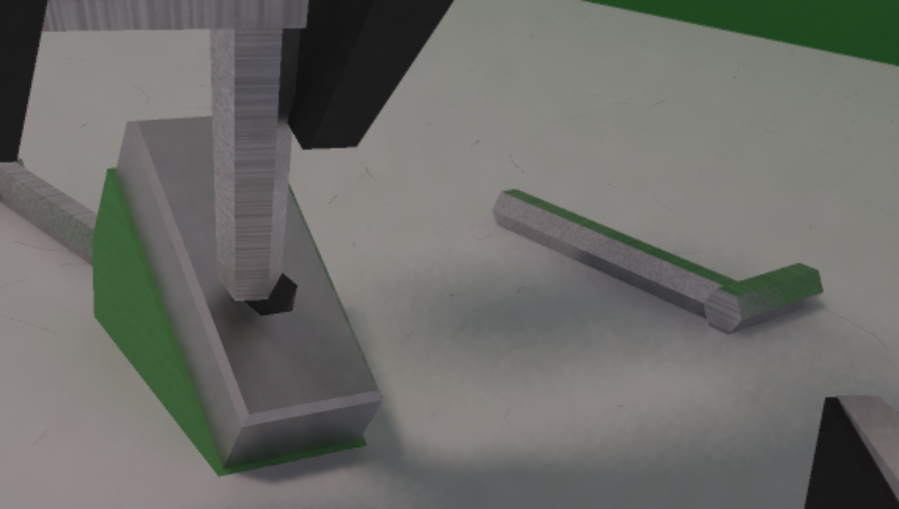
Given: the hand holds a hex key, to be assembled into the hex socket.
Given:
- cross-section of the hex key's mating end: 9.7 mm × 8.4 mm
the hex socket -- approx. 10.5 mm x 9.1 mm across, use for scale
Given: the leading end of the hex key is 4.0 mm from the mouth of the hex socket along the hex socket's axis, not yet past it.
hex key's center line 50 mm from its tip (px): [253, 87]
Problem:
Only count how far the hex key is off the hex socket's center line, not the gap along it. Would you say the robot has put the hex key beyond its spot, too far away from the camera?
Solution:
No
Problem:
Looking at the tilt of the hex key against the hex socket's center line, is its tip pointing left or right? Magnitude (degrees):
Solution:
right, 8°
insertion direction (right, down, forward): [-0.33, 0.53, 0.78]
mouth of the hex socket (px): [267, 289]
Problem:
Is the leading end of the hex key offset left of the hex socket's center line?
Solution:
yes
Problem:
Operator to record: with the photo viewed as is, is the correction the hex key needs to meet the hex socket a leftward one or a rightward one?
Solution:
Rightward
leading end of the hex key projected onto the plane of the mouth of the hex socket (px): [243, 291]
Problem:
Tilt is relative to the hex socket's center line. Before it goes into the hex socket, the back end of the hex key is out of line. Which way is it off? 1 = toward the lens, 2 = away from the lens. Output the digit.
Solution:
1
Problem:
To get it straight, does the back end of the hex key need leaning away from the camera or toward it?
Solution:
Away from the camera
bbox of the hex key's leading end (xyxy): [223, 254, 275, 298]
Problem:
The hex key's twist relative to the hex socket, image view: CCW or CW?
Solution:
CW
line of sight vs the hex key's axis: 26°
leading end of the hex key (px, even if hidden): [249, 276]
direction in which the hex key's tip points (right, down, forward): [-0.12, 0.37, 0.92]
